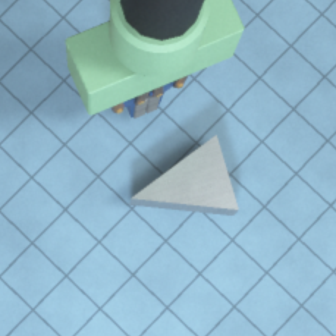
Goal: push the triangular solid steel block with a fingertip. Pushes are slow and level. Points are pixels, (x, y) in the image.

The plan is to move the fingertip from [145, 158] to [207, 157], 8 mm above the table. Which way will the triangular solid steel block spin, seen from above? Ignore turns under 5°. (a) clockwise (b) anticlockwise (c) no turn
a
